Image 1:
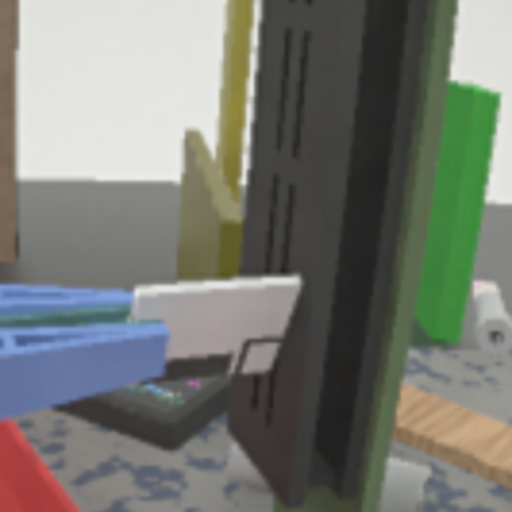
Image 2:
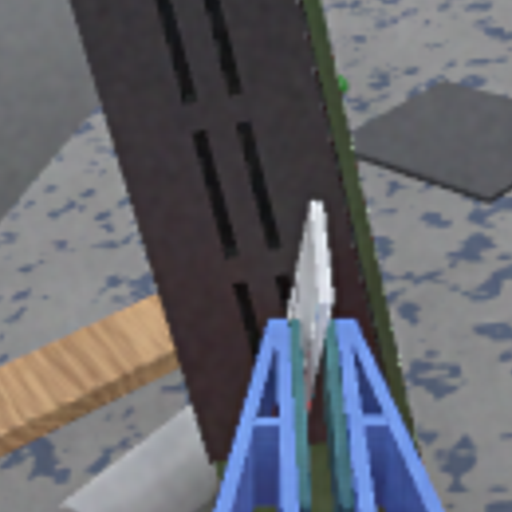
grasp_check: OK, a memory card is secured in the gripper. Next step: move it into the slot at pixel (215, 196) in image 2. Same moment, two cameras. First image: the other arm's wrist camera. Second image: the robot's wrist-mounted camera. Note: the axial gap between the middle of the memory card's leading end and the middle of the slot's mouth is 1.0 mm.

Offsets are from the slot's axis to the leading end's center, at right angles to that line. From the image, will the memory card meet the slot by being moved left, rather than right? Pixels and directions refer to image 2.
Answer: Yes
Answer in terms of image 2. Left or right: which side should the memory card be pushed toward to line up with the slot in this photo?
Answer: left
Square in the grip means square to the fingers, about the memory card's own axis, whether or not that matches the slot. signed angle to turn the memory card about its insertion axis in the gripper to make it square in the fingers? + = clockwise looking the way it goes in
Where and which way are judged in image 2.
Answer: -9°
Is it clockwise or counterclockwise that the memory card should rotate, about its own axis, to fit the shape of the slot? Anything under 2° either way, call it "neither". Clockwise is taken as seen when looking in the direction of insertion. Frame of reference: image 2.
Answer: Counterclockwise
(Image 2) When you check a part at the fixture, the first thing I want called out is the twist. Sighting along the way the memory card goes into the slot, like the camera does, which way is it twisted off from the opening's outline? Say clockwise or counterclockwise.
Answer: clockwise
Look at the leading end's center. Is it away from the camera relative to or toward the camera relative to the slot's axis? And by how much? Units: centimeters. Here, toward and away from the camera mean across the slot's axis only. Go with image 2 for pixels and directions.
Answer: 1.2 cm away
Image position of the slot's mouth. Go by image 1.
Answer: [271, 232]
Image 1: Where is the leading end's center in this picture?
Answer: [283, 324]
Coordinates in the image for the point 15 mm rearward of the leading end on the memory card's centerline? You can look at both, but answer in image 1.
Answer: [213, 331]
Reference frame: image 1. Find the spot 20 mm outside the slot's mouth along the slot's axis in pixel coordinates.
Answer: [177, 237]
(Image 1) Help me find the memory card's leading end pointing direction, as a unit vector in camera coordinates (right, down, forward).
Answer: [0.93, -0.12, 0.35]
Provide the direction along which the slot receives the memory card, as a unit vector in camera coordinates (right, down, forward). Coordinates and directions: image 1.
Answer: [0.93, -0.12, 0.34]
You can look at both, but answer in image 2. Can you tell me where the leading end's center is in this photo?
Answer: [303, 263]
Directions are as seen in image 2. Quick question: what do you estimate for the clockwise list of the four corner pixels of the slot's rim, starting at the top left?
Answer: [190, 132], [205, 129], [239, 256], [225, 259]
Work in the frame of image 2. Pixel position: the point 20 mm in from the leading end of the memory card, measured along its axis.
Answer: [308, 326]
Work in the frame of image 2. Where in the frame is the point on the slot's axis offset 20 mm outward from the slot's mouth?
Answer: [210, 255]
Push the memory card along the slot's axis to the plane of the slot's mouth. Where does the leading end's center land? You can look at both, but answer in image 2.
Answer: [303, 260]
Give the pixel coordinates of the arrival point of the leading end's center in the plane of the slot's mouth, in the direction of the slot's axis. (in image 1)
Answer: [288, 324]
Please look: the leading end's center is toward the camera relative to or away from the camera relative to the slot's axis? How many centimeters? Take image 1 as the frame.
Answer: 0.5 cm toward
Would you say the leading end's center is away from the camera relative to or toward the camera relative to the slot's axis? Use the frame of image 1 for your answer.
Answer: Toward
